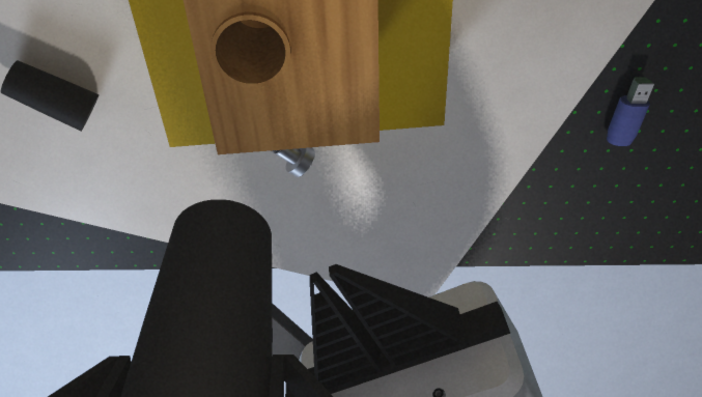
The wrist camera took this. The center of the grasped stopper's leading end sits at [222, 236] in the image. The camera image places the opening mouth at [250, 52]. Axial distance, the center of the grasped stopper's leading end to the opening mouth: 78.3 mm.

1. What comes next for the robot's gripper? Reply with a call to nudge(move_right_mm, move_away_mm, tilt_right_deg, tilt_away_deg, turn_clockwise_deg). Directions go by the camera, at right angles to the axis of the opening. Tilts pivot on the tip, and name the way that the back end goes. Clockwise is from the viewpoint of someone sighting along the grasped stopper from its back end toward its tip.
nudge(0.2, 0.0, 0, 0, 0)

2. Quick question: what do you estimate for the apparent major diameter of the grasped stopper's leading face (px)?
99

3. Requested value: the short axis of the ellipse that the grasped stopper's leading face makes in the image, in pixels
70

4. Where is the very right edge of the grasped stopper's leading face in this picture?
[271, 243]

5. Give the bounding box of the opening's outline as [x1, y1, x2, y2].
[215, 19, 285, 83]

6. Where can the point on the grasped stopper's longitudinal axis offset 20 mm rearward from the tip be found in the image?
[209, 324]

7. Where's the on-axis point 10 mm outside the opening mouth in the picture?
[248, 68]

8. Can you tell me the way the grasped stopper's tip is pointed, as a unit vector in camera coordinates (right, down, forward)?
[0.00, -0.59, 0.81]
